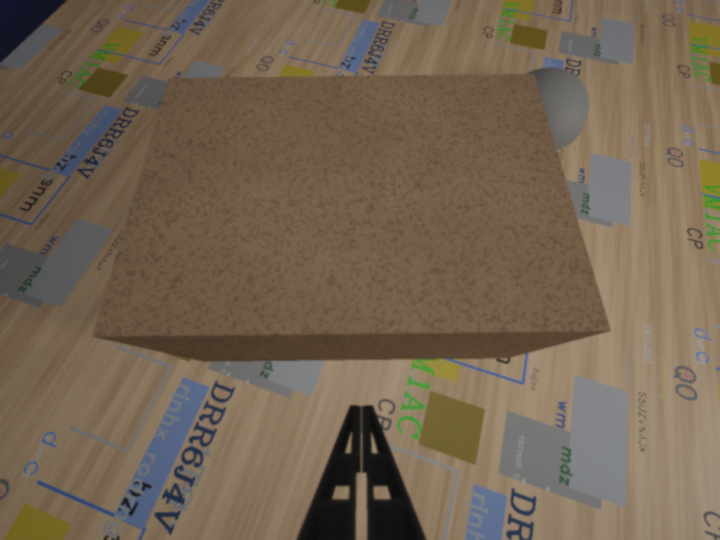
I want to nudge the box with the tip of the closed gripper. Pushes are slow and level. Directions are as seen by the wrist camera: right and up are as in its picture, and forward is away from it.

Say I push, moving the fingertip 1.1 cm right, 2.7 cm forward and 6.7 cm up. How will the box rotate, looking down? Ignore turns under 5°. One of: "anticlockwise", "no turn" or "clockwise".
anticlockwise

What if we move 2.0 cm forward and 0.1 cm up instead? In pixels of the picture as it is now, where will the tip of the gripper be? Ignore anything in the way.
[361, 389]

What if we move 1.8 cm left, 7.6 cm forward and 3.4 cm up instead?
[331, 299]

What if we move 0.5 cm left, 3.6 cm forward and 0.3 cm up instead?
[350, 372]

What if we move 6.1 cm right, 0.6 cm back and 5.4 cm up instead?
[538, 263]

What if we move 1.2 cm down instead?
[361, 447]

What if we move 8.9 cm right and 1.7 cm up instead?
[606, 366]

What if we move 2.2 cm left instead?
[299, 412]
